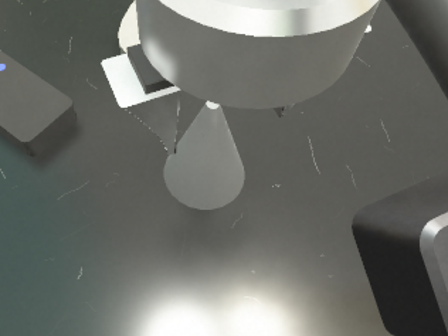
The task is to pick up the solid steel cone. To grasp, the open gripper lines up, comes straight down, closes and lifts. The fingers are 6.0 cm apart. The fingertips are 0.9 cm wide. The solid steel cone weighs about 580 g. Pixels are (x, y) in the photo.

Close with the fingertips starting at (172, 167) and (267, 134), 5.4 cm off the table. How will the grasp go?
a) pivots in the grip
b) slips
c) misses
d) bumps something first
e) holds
c
